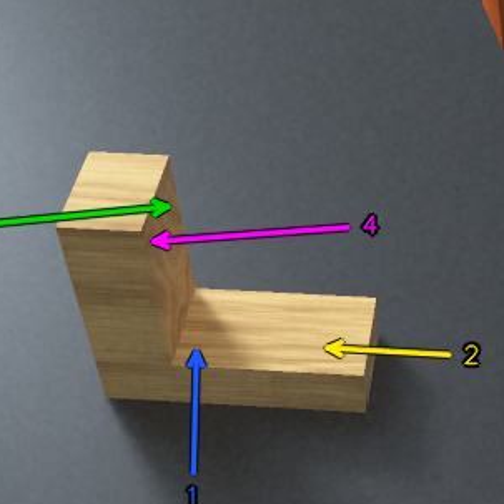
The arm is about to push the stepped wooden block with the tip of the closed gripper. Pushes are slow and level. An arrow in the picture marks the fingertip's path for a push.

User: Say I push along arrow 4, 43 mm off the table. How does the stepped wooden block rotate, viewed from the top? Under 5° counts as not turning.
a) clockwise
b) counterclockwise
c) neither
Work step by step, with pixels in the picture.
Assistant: The push goes from (347, 227) to (154, 241).
In the picture, it goes mostly left.
The center of mass is at (190, 306). Projected to the push's height, it's at (180, 256).
The push's line passes above the center of mass.
Pushing left, above the center of mass, turns it counterclockwise.
Answer: b
